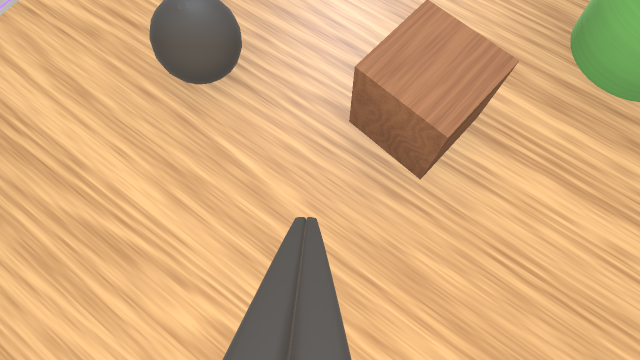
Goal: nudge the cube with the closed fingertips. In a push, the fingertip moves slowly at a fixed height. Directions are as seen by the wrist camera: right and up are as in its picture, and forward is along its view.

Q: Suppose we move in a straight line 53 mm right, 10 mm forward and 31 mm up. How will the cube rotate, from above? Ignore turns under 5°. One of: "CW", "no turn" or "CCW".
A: CCW
